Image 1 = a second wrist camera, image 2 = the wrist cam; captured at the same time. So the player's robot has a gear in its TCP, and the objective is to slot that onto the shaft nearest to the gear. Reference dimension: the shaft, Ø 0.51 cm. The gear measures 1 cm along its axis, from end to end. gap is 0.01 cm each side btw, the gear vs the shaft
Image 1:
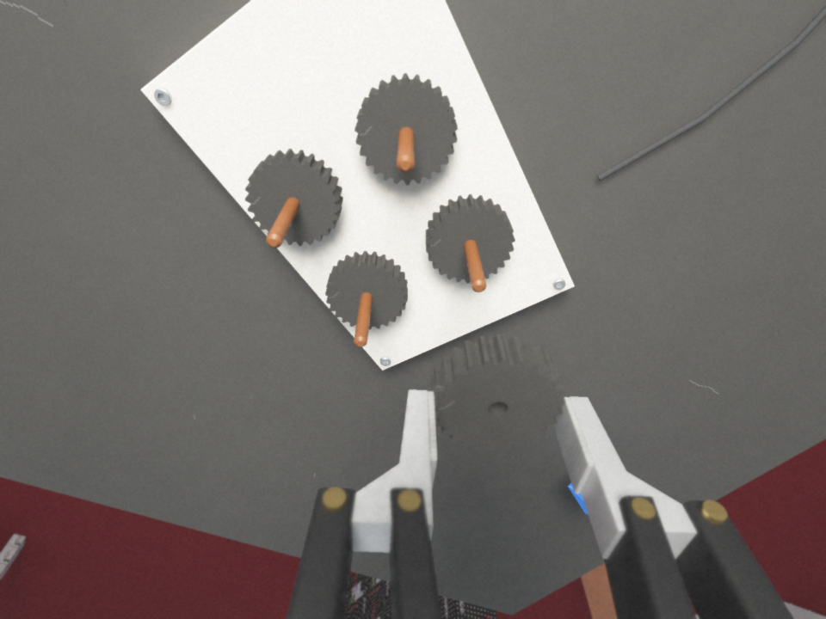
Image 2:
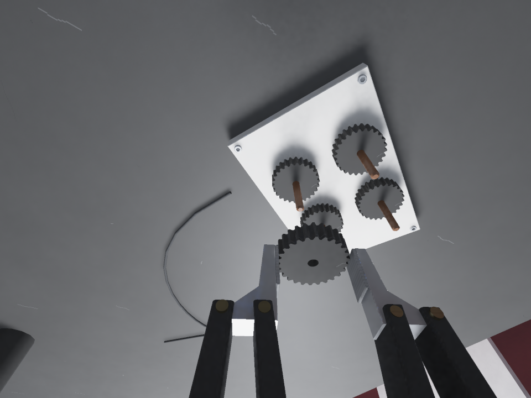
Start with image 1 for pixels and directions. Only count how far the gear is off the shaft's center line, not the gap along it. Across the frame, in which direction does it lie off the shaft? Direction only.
left
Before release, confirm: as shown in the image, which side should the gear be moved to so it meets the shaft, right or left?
Right
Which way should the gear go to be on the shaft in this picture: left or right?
right
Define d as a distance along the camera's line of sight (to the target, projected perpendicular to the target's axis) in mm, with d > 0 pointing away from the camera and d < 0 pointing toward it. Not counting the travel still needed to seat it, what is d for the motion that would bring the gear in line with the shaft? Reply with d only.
-5.7
